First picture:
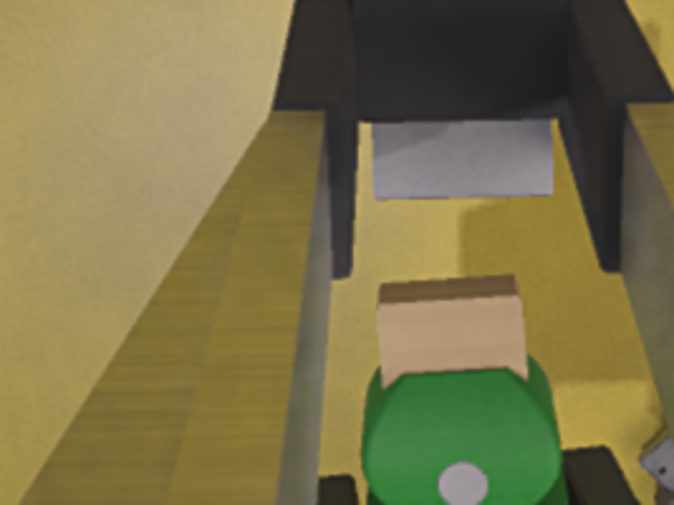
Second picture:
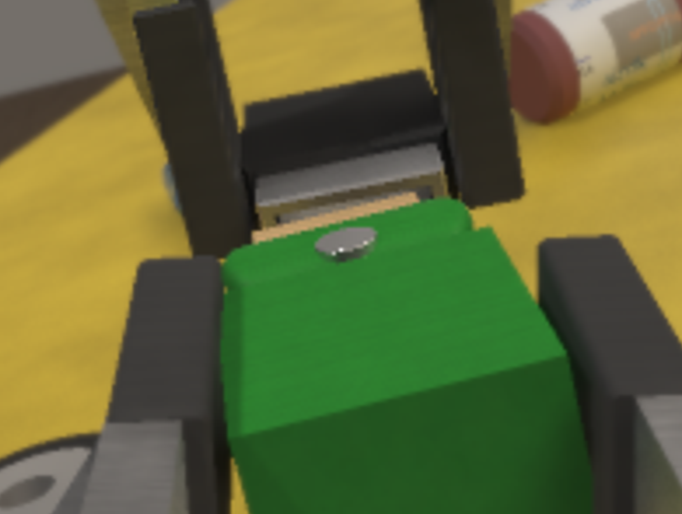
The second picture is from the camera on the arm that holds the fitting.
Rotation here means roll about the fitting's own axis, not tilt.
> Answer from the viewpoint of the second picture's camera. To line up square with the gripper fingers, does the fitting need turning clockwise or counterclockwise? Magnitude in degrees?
Clockwise, 10°
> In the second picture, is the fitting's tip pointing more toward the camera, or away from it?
Away
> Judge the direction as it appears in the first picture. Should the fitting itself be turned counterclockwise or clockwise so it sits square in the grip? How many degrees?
Counterclockwise, 10°
